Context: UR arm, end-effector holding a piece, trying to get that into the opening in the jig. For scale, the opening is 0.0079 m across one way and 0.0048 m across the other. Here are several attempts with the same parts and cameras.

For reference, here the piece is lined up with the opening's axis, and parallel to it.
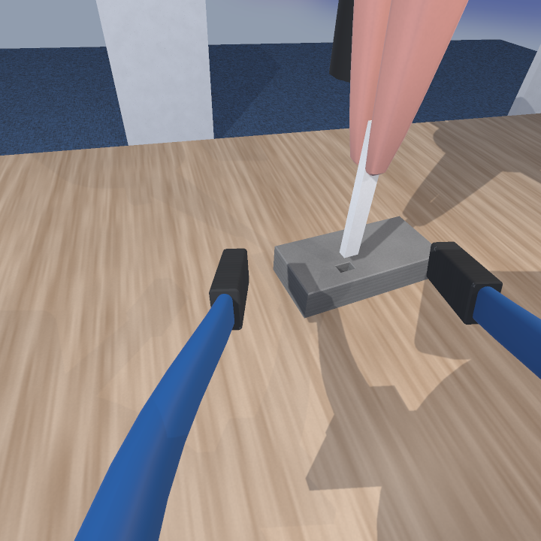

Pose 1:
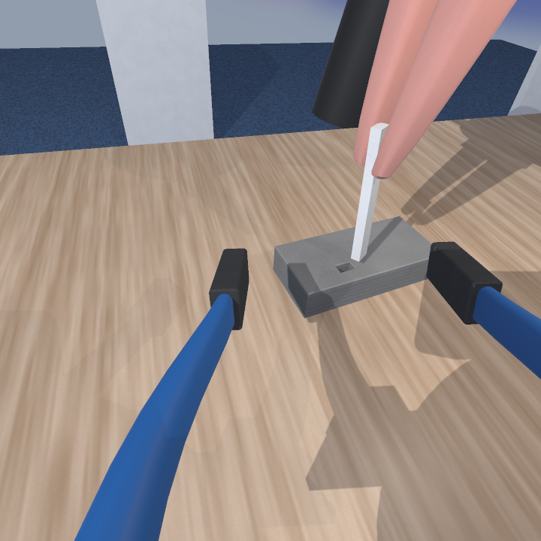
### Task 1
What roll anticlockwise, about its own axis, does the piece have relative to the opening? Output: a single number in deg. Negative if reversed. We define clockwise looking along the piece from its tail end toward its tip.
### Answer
29
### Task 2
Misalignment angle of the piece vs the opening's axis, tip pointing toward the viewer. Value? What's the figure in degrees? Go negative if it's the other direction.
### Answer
2
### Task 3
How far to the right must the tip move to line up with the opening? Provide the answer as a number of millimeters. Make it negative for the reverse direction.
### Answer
-4.7
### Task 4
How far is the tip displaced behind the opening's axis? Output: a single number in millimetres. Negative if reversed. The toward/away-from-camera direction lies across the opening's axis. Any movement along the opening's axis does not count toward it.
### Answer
4.1
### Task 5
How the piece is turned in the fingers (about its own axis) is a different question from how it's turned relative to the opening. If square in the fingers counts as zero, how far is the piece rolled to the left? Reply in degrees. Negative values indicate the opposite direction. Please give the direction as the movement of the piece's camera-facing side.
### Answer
-29
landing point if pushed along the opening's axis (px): (356, 263)
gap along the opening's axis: 4.8 mm

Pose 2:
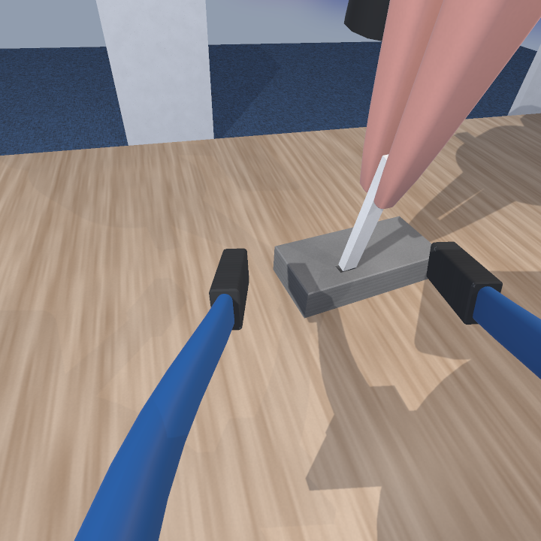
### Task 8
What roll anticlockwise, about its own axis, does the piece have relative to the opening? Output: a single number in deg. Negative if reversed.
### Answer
1
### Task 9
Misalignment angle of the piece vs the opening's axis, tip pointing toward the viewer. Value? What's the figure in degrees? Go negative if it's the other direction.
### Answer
-8
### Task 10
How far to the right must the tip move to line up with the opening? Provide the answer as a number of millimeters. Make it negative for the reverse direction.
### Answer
-0.7
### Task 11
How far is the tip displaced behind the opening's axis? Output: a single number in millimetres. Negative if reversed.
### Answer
-1.2
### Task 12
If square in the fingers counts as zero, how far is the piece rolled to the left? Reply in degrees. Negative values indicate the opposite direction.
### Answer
-3
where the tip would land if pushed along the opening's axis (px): (346, 268)
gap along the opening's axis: 1.9 mm

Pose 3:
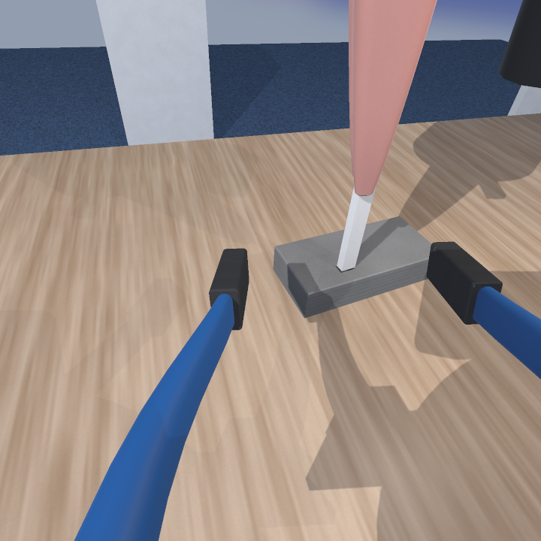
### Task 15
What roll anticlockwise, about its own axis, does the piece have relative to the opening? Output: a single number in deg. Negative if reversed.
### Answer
2
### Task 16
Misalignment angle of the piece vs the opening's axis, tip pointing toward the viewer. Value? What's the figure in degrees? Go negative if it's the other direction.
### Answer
0
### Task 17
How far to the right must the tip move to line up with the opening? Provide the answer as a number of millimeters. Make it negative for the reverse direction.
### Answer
-0.2
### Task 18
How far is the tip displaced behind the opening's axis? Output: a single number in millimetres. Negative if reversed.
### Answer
0.2
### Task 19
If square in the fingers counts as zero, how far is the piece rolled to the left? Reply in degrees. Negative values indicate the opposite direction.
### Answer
-30
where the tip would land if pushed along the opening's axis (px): (345, 266)
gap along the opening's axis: 0.2 mm

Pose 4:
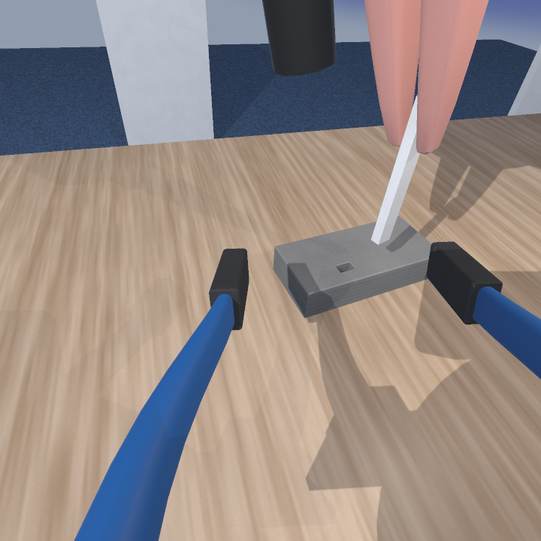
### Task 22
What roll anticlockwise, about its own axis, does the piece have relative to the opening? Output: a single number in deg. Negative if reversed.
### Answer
13
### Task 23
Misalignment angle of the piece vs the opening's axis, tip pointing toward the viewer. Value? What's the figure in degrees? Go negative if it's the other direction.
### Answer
1
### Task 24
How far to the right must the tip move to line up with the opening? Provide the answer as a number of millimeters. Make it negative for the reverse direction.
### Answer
-11.7
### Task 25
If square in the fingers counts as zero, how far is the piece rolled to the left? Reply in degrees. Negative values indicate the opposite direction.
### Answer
1
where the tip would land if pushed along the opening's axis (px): (371, 269)
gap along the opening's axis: 17.7 mm

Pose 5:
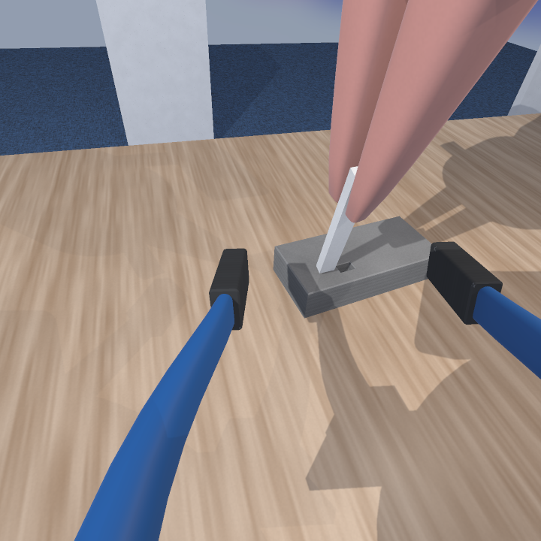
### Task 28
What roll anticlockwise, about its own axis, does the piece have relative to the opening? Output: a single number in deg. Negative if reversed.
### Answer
-5
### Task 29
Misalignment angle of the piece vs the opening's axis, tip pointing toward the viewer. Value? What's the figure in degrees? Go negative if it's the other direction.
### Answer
-15
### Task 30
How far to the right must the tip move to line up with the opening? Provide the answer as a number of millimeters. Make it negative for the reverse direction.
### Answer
9.0
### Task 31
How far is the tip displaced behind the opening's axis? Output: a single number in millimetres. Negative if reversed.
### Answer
-7.2
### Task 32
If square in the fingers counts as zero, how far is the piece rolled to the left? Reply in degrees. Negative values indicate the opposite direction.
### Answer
10
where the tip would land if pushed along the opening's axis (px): (324, 272)
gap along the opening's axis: 3.1 mm

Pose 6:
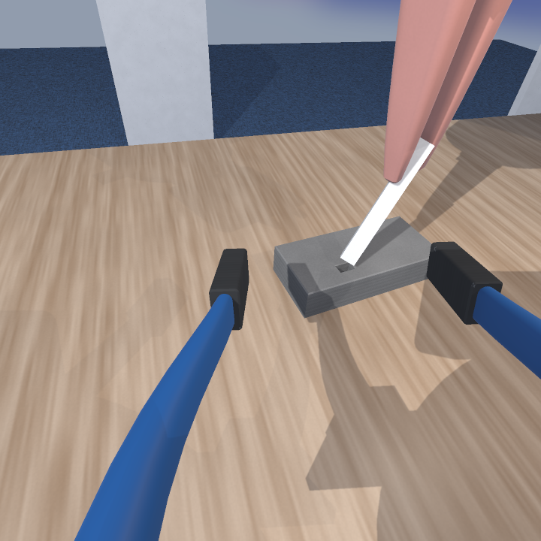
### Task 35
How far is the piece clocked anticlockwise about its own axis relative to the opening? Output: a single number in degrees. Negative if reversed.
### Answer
-42
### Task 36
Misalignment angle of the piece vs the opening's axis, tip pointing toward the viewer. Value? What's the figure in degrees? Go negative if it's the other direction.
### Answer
28
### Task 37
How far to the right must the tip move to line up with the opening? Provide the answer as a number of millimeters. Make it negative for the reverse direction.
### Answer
0.0
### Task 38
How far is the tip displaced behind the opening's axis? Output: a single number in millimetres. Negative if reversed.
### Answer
0.2
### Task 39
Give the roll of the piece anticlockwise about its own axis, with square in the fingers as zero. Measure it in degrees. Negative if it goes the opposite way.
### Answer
29
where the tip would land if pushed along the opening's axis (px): (345, 266)
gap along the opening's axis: 3.7 mm

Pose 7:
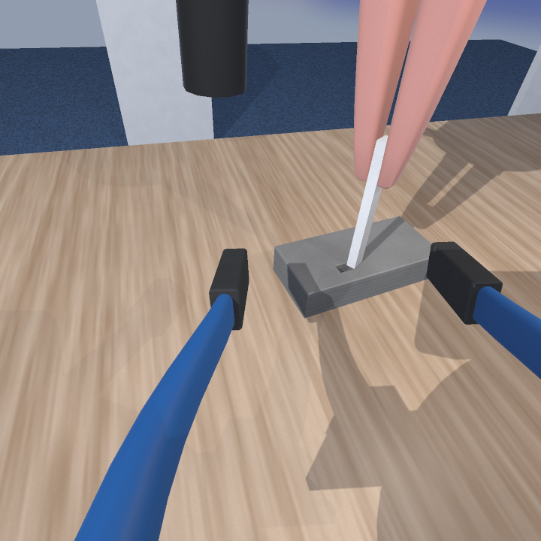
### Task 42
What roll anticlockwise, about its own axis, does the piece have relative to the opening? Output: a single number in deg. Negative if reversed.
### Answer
28
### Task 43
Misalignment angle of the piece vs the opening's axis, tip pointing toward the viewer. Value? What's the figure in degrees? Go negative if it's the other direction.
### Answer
2
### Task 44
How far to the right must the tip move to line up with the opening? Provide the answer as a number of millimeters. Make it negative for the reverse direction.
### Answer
-3.6
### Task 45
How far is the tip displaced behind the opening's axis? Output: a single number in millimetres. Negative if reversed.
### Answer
3.6
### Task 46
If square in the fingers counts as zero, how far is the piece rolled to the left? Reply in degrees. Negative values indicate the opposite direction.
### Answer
0
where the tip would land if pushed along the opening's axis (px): (354, 263)
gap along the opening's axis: 0.3 mm
